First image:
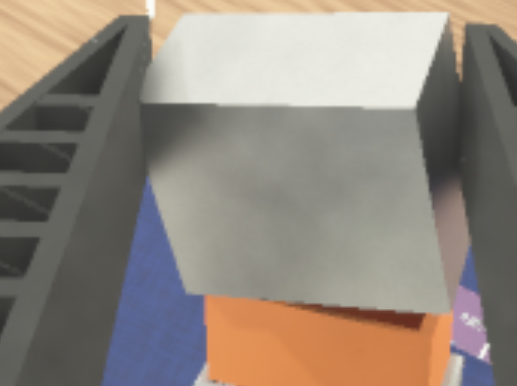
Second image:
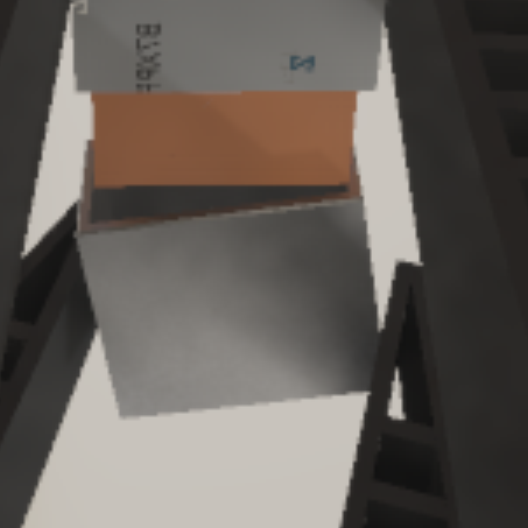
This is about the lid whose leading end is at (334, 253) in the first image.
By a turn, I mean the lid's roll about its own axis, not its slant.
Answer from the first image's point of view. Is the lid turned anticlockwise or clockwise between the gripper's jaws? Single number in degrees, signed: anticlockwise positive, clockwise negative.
-16

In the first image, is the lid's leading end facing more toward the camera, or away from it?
away

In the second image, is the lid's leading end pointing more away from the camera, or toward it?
toward
